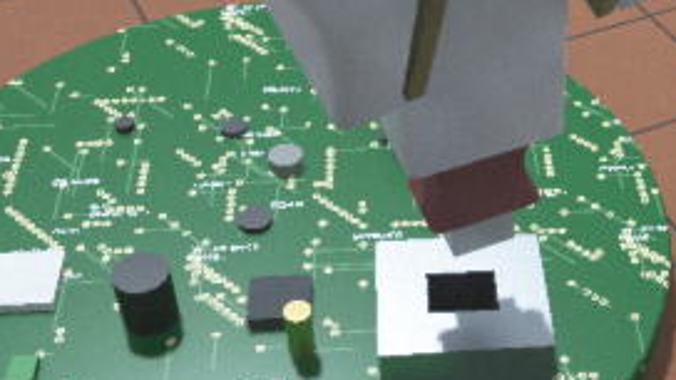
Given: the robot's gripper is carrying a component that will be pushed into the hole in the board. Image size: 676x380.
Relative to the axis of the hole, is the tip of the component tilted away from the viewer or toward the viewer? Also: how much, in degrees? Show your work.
Tip at [475, 231]
30 mm back along its center line: [466, 54]
If it were straight, that would be at [480, 33]
The difference has a component of 19.0 px toward the viewer
At about 5.38 px/mm, that's 19.0 / 5.38 = 3.5 mm
Its tail end leans asin(3.5 / 30) = 7° that way, so its tip points away from the viewer
Answer: away, 7 degrees
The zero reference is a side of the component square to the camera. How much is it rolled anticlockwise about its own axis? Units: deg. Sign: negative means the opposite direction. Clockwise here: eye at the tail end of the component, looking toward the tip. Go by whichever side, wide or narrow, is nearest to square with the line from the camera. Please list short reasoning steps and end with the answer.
Across its tip, its midline runs from [446, 241] to [504, 222]
Square to the camera, that would run from [444, 233] to [506, 229]
So it's rolled about 19° anticlockwise
Answer: 19
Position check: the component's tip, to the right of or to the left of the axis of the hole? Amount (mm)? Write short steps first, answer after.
Tip at [475, 231], hole at [462, 291]
Gap along the axis ≈ 10.7 mm
Pushed straight in, it lands at [474, 289]
Its miss has a component of 12.3 px to the right
Scale that way ≈ 7.59 px/mm
Offset = 12.3 / 7.59 = 1.6 mm
Answer: right, 1.6 mm
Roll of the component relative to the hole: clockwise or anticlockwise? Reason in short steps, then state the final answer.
Across its tip, its midline runs from [446, 241] to [504, 222]
Matched to the hole, that would run from [444, 234] to [506, 229]
So it's rolled about 17° anticlockwise
Answer: anticlockwise
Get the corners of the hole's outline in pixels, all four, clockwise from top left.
[425, 273], [494, 269], [499, 309], [427, 313]
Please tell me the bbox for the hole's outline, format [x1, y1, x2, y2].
[425, 269, 499, 313]
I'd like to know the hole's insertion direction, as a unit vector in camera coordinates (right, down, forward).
[-0.04, 0.74, 0.67]
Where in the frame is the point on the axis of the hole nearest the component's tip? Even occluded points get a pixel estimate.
[462, 233]
